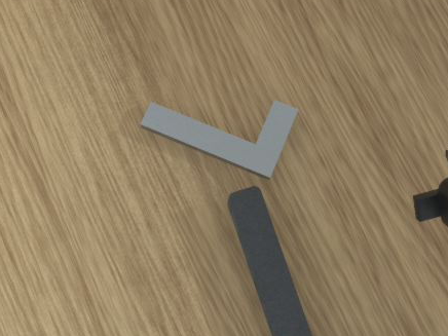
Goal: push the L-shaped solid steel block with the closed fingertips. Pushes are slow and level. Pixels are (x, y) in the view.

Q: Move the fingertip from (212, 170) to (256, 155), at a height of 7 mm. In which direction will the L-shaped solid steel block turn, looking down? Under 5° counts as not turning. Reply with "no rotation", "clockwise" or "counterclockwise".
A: counterclockwise
